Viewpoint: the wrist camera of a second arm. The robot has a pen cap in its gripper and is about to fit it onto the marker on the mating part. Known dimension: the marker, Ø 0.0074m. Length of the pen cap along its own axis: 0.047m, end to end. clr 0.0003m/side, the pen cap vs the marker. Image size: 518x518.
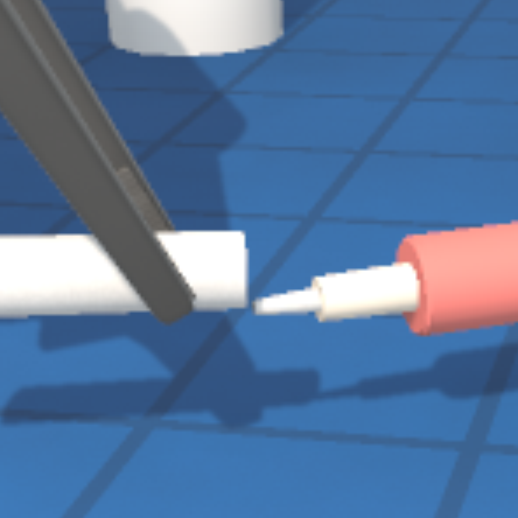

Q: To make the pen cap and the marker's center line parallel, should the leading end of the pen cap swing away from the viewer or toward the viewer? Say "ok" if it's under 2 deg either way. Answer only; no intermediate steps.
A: away
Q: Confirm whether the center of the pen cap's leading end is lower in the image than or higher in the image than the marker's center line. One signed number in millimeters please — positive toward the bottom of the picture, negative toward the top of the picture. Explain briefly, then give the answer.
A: Leading end at (244, 269), marker at (254, 308)
Gap along the axis ≈ 1.1 mm
Pushed straight on, it lands at (252, 268)
Its miss has a component of 39.6 px toward the top of the picture
Scale that way ≈ 6.86 px/mm
Offset = 39.6 / 6.86 = 5.8 mm
So: -5.8
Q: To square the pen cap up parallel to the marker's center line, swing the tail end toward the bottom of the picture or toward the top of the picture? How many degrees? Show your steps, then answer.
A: Leading end at (244, 269)
30 mm back along its center line: (33, 275)
If it were straight, that would be at (35, 295)
The difference has a component of 20.8 px toward the top of the picture
At about 7.11 px/mm, that's 20.8 / 7.11 = 2.9 mm
Its tail end leans asin(2.9 / 30) = 6° that way, so its leading end points toward the bottom of the picture
So: down, 6 deg
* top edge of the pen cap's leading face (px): (243, 230)
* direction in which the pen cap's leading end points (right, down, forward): [0.99, -0.04, 0.15]
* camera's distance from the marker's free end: 24.9 cm
